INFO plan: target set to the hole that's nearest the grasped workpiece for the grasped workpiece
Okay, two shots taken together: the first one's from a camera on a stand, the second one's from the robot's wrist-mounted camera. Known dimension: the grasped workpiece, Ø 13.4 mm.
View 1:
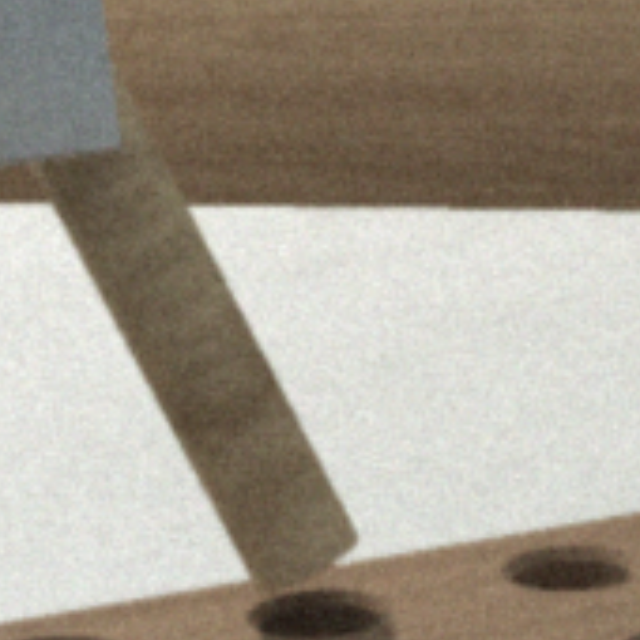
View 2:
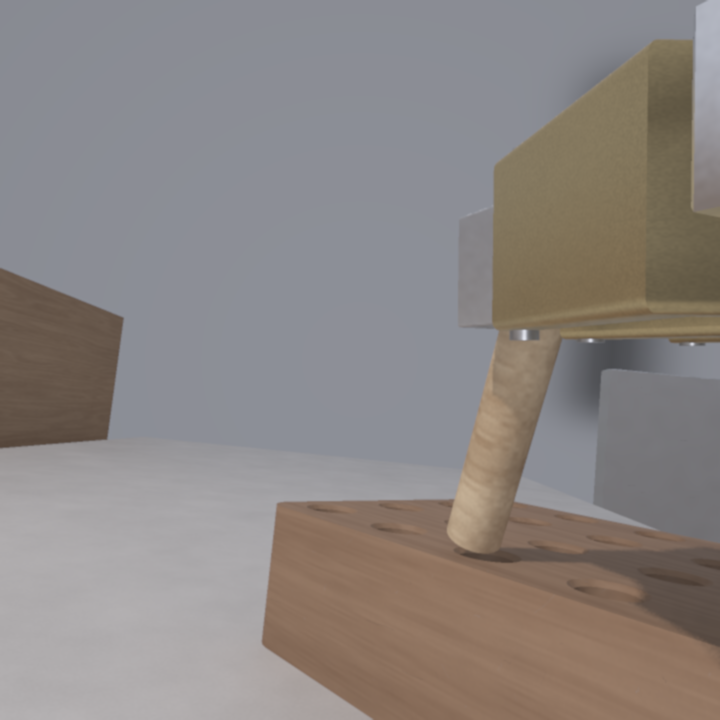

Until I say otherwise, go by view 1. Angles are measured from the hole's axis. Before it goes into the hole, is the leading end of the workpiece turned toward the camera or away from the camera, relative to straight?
toward
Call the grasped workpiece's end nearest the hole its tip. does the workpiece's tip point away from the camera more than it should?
no
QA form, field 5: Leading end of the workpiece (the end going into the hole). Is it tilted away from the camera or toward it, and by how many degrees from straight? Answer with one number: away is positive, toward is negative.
-4°
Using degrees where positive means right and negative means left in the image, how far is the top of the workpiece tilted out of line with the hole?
-23°
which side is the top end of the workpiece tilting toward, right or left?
left
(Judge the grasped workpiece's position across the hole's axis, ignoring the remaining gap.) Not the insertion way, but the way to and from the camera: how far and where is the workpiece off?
4.9 mm too far from the camera
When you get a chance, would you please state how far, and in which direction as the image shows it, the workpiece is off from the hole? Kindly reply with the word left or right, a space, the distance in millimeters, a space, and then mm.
left 0.9 mm
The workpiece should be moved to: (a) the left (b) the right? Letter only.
b
